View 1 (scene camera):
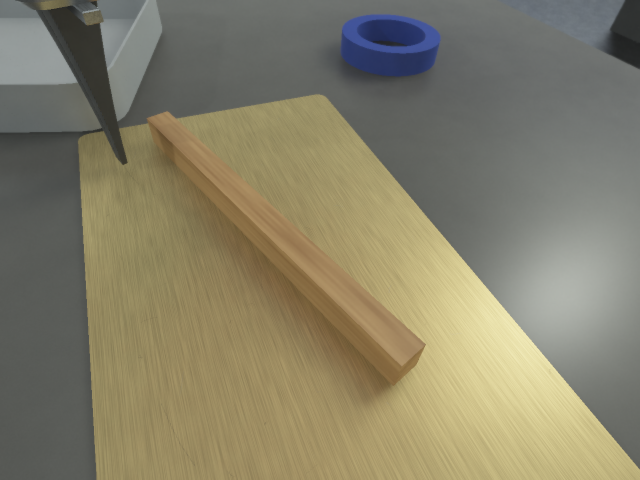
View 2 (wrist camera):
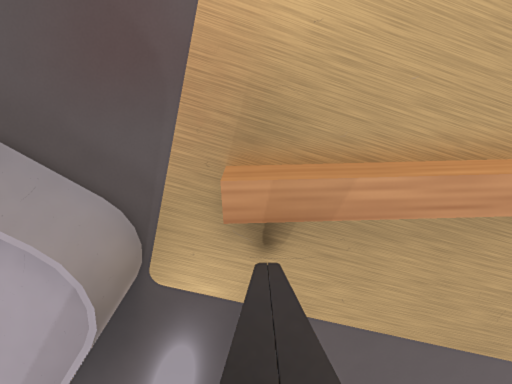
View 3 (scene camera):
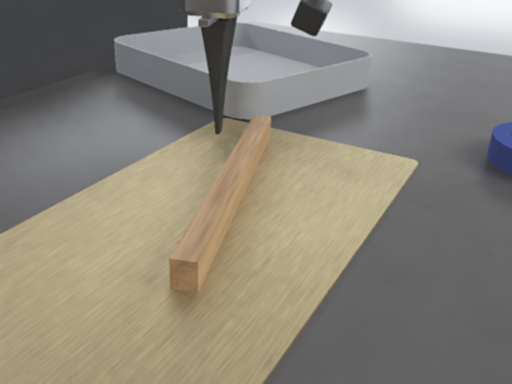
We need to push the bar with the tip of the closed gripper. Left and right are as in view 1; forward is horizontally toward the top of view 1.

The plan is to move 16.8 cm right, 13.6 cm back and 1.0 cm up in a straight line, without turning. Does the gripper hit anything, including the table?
Yes.
